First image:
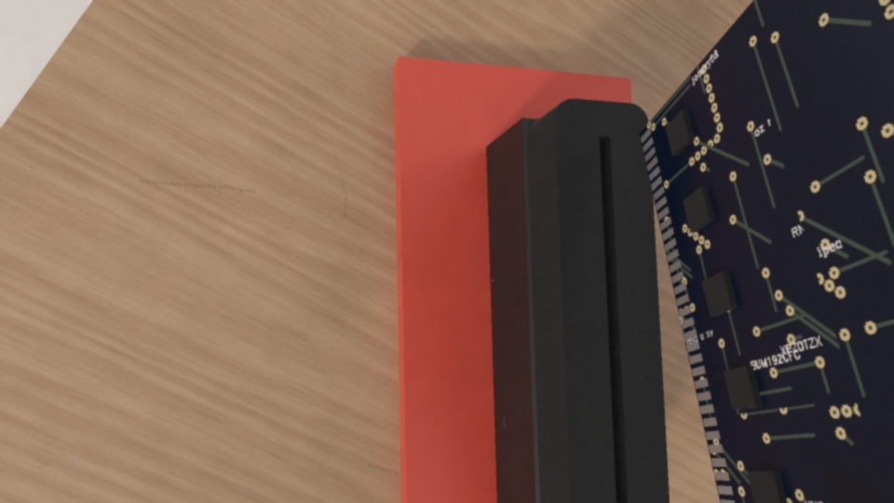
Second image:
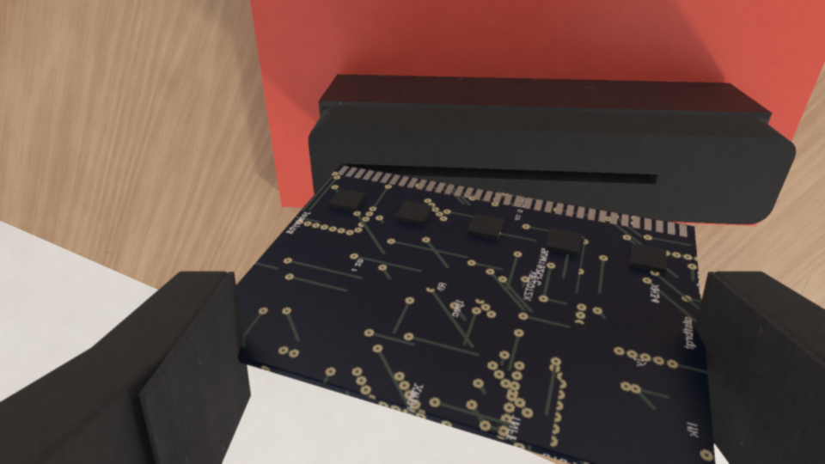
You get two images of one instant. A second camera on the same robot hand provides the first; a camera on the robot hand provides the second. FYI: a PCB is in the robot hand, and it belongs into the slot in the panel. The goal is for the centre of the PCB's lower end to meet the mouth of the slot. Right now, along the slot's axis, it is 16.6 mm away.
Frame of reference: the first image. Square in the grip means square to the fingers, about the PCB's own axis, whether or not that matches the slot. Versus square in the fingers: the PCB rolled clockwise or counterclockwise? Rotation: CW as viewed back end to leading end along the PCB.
Counterclockwise
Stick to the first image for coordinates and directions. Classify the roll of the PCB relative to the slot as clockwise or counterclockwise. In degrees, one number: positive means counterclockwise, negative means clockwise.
0
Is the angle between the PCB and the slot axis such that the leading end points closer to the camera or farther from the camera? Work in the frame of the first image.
Farther
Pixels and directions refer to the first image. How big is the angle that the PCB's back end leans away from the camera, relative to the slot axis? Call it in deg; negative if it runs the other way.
-7
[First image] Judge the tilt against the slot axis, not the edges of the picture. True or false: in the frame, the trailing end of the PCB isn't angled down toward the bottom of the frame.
True
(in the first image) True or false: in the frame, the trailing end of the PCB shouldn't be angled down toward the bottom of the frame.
False
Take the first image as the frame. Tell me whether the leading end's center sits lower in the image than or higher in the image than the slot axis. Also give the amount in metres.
Higher, 0.0003 m
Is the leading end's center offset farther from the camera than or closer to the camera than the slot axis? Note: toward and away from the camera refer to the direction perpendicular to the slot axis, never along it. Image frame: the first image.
Farther
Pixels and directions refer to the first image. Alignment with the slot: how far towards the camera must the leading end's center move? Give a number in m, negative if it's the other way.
0.0032
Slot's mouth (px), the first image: (613, 315)
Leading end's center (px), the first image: (682, 315)
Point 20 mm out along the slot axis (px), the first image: (679, 317)
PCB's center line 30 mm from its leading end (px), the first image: (811, 255)
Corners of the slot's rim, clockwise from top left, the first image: (599, 139), (610, 139), (627, 500), (616, 502)
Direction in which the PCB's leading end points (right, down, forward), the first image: [-0.14, 0.34, 0.93]
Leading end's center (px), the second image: (500, 195)
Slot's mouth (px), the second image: (496, 173)
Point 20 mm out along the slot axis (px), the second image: (501, 217)
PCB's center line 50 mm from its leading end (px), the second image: (421, 396)
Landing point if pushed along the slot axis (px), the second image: (496, 160)
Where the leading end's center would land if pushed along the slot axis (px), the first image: (627, 314)
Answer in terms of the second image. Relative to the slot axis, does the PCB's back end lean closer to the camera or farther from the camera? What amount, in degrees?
Farther, 3°
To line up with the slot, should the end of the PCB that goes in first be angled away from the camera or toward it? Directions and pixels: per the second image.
away
